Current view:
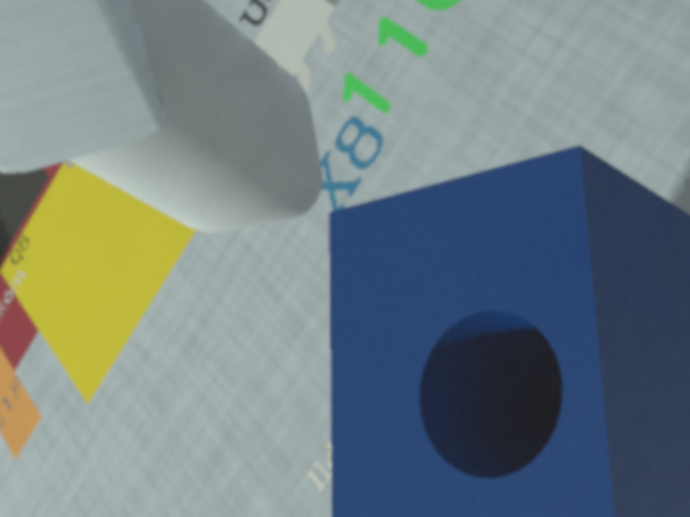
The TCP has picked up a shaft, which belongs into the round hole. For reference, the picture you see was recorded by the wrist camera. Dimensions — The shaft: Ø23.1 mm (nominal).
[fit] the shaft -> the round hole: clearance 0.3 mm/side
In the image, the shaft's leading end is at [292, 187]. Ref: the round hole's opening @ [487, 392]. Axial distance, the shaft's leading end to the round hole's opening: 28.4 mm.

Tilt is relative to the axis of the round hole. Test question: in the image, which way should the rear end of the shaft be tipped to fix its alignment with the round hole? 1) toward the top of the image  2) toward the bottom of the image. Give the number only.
2
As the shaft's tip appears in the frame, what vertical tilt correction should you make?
Tip tilted up
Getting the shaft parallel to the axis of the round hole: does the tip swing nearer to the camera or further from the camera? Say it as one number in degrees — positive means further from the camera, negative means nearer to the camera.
-6.1
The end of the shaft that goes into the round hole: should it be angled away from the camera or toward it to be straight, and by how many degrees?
Toward the camera, 6.1°
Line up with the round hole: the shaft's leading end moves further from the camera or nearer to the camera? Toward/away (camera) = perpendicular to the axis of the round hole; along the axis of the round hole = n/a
Nearer
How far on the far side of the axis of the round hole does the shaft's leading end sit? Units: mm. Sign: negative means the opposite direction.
21.2
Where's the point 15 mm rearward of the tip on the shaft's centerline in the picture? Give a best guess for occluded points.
[228, 142]
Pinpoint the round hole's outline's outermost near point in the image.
[558, 418]
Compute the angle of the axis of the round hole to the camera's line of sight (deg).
31.7 degrees
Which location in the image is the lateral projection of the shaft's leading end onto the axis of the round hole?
[366, 367]
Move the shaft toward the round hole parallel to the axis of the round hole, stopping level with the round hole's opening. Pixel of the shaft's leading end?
[412, 233]
